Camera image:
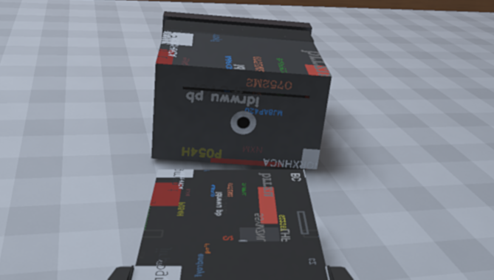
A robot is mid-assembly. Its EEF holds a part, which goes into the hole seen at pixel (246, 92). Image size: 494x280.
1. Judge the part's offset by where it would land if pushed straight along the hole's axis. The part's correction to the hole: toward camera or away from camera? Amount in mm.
Toward camera, 13.6 mm.

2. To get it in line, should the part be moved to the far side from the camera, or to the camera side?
To the camera side, 13.6 mm.

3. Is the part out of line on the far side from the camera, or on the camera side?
On the far side from the camera, 13.6 mm.

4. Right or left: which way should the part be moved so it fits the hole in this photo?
right

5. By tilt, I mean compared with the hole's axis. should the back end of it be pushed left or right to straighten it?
right

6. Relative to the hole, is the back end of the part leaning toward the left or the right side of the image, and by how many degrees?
Toward the left side, 2 degrees

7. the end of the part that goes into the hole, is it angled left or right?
right

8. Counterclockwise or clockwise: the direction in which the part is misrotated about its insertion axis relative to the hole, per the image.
counterclockwise

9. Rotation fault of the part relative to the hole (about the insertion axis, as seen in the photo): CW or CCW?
CCW

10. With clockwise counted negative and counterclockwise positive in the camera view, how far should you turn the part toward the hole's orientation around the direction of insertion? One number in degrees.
-5°
